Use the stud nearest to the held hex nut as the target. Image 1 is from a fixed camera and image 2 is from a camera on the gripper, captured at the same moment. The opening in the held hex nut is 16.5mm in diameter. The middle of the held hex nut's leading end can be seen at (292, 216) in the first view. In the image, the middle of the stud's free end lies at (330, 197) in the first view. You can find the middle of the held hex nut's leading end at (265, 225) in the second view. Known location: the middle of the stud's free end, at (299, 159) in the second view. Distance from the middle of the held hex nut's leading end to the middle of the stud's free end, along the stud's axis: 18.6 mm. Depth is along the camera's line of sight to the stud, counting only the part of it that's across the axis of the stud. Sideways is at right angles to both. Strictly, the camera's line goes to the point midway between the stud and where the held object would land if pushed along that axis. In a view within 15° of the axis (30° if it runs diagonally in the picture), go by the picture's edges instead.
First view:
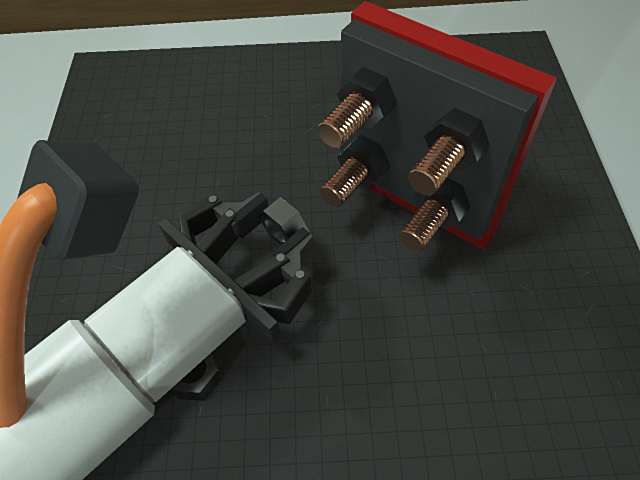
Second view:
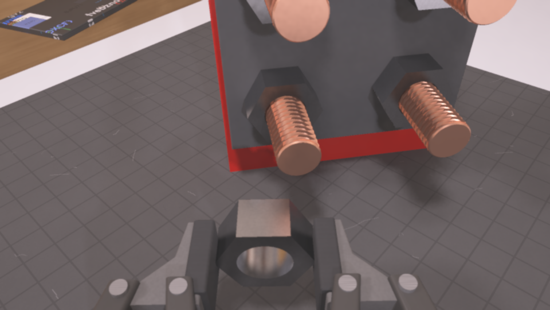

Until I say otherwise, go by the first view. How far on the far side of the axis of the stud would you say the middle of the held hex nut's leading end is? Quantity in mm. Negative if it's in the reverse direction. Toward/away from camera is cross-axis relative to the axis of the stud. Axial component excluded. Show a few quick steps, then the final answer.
The first view: leading end at (292, 216), stud at (330, 197)
The second view: leading end at (265, 225), stud at (299, 159)
Let g be the gap along the axis, d the offset away from the first view's camera, and s the offset to the right in the first view
s ≈ -8.8 mm
In the first view it looks 23.4 mm out along the axis: 0.87 g + 0.5 d + 0.01 s = 23.4
In the second view it looks -16.2 mm across the axis (right is positive): -0.64 d + 0.77 s = -16.2
Solving: g = 18.5 mm, d = 14.7 mm
=> 14.7
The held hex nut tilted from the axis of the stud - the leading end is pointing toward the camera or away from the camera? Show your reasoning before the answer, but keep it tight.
If it were straight, the held hex nut would be seen about 64° from end-on
It's seen about 70° from end-on
Its rear end leans 70 - 64 = 6° away from the camera, so its leading end points toward the camera
=> Toward
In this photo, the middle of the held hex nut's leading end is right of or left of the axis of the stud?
Left
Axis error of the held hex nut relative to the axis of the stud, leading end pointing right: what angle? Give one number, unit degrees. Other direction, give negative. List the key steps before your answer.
Leading end at (292, 216)
10 mm back along its center line: (279, 227)
If it were straight, that would be at (281, 227)
The difference has a component of 1.9 px left
At about 1.74 px/mm, that's 1.9 / 1.74 = 1.1 mm
Its rear end leans asin(1.1 / 10) = 6° that way, so its leading end points right
=> 6
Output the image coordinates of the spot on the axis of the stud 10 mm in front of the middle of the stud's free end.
(320, 208)
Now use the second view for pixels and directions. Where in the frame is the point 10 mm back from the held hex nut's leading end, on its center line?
(265, 252)
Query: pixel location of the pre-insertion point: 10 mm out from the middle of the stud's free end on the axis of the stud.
(305, 179)
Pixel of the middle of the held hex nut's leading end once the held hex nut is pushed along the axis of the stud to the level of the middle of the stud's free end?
(258, 185)
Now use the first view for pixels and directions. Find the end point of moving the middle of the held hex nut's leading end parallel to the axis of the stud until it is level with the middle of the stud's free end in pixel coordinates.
(311, 196)
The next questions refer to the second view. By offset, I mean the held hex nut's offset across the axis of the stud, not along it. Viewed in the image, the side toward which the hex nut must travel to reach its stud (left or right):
Right
